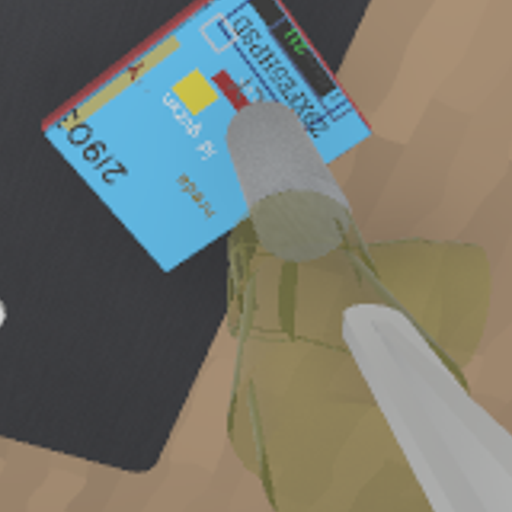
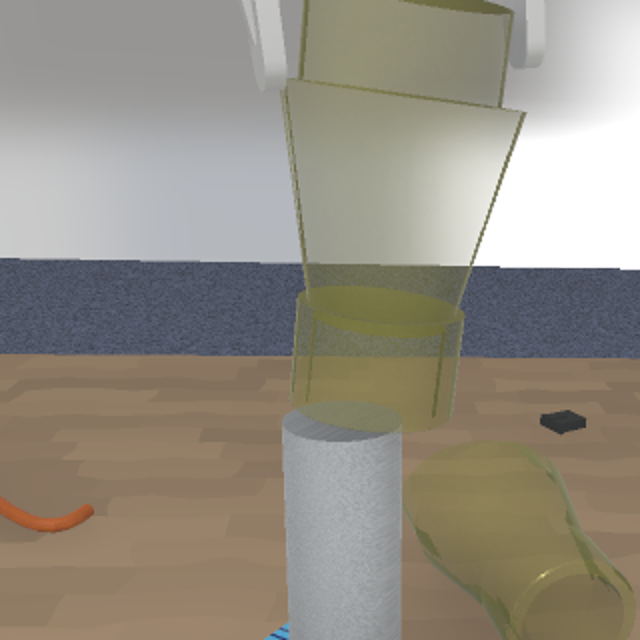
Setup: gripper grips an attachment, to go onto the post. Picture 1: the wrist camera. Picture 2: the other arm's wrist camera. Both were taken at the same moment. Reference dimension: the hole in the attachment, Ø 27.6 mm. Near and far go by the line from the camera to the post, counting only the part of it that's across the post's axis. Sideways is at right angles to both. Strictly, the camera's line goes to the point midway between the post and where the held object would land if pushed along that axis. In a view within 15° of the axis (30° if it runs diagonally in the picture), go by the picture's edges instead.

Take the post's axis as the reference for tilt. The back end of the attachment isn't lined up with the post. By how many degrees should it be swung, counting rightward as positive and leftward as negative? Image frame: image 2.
-6°
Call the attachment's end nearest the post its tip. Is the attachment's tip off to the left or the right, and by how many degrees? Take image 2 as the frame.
The left, 6°
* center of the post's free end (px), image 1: (302, 220)
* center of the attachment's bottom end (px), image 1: (292, 244)
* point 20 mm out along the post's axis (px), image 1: (318, 255)
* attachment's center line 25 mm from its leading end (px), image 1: (310, 302)
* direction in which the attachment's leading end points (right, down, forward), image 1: [0.05, -0.52, 0.85]
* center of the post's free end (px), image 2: (342, 420)
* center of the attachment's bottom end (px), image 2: (371, 405)
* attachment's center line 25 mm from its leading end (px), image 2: (383, 290)
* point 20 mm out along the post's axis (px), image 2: (341, 330)
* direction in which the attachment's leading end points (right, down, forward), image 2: [-0.14, 0.95, 0.29]
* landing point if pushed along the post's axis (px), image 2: (371, 422)
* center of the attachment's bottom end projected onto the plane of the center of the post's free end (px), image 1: (289, 238)
